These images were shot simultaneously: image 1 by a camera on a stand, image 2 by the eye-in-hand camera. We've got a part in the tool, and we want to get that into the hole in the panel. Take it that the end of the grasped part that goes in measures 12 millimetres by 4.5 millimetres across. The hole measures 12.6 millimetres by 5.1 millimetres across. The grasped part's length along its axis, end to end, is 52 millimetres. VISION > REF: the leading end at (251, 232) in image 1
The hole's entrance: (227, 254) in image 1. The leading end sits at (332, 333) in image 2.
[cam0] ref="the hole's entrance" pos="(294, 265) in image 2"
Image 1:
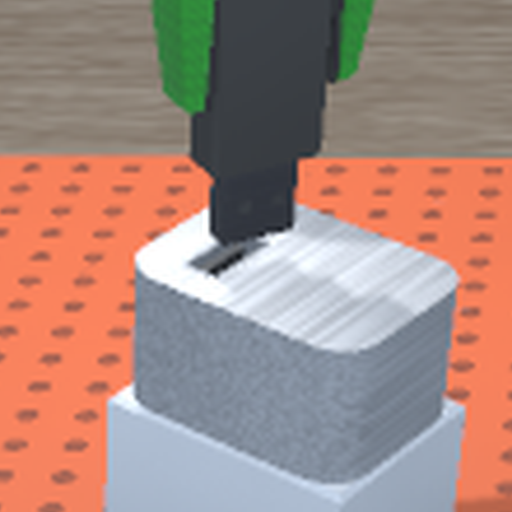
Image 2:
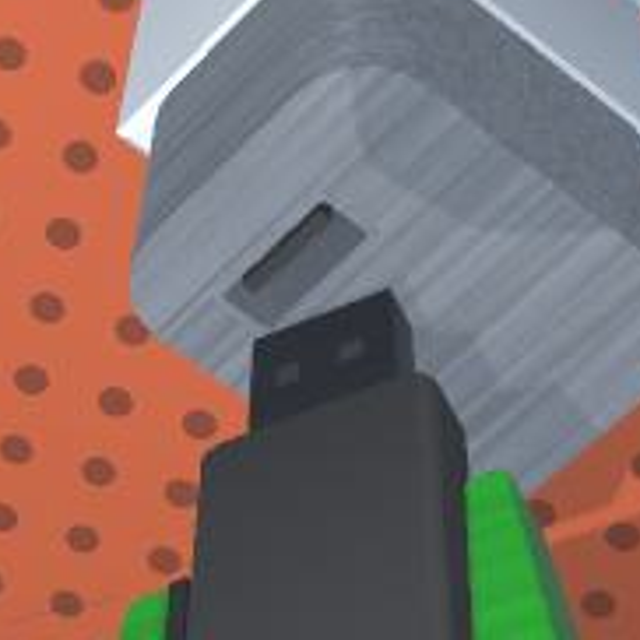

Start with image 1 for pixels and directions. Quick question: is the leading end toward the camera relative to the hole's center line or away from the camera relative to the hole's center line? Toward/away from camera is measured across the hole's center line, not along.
toward
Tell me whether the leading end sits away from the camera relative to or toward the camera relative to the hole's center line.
toward
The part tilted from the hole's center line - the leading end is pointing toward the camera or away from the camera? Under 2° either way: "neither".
neither
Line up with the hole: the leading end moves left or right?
left
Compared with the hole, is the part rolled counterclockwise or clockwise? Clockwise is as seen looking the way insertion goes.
clockwise
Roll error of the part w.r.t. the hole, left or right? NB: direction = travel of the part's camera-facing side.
left
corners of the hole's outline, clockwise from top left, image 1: (187, 264), (238, 232), (266, 243), (215, 276)
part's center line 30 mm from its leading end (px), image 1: (262, 39)
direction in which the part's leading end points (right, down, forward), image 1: [-0.05, 0.79, 0.61]
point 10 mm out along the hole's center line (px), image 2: (292, 349)
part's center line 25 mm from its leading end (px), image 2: (333, 587)
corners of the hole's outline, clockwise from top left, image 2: (220, 296), (322, 199), (370, 234), (268, 329)
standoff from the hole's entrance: 5.1 mm
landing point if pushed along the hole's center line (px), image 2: (332, 291)
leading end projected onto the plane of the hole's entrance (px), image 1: (249, 262)
